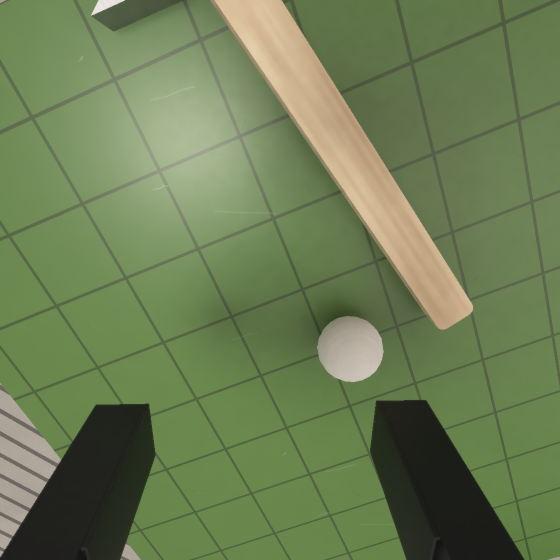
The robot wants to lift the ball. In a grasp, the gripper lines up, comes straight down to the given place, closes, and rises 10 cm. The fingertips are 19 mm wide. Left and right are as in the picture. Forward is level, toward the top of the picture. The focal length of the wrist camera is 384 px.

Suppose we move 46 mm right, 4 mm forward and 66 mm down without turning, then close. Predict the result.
It slips out as the fingers close.

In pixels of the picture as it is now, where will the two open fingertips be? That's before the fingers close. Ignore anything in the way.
[291, 317] and [432, 316]

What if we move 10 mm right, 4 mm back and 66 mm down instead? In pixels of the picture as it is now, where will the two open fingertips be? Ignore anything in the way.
[214, 334] and [355, 333]

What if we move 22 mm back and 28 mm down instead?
[179, 424] and [348, 421]

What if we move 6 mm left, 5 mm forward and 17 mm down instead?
[145, 381] and [342, 379]

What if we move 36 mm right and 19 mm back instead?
[274, 475] and [477, 470]

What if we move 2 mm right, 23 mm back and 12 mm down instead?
[176, 457] and [364, 454]

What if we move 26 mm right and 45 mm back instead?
[246, 533] and [436, 528]

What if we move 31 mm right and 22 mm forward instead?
[254, 363] and [484, 361]

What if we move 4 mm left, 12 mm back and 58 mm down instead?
[182, 358] and [328, 357]
